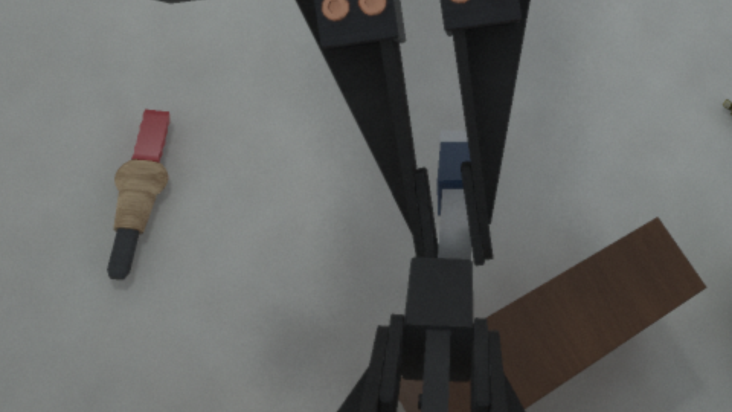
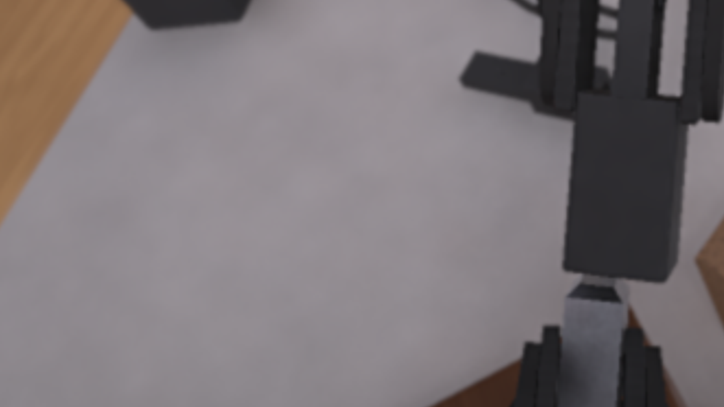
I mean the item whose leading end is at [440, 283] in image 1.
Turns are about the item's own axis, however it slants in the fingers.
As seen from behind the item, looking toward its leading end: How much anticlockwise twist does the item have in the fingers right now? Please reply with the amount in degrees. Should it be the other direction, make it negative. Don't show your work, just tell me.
0
